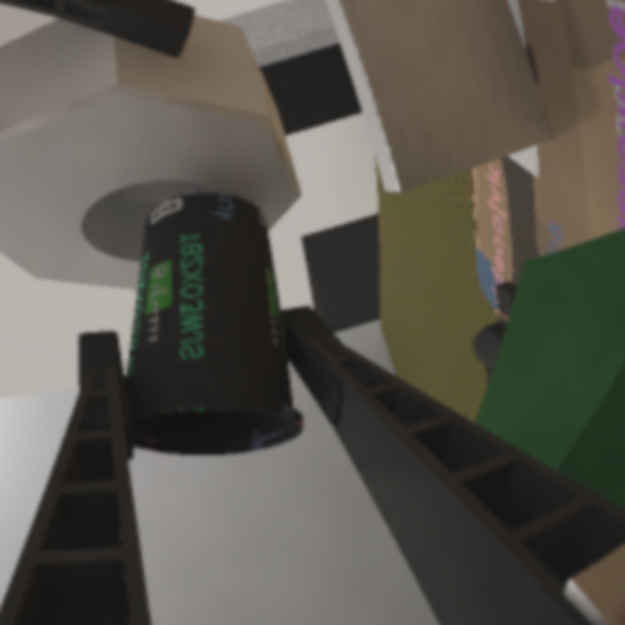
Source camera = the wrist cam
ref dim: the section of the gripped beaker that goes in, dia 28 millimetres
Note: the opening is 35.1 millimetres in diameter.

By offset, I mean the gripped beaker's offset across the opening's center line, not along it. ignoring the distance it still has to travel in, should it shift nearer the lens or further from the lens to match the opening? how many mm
further from the lens, 1.7 mm
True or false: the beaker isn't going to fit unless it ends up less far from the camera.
False
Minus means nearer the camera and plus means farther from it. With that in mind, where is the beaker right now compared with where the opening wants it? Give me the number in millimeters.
-1.7 mm
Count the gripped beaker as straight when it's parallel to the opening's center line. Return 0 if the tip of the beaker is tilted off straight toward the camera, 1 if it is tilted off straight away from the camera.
1
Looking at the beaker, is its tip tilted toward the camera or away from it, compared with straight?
away
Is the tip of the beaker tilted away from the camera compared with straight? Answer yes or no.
yes
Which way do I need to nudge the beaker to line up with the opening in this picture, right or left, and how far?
Left, 11.1 mm
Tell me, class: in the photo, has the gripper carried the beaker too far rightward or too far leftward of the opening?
It has carried it too far rightward.
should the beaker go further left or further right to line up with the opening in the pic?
further left
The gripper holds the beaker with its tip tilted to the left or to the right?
The tip is tilted to the right.
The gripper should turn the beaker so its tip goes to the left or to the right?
So the tip goes to the left.
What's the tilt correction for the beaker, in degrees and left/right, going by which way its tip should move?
6.0° left
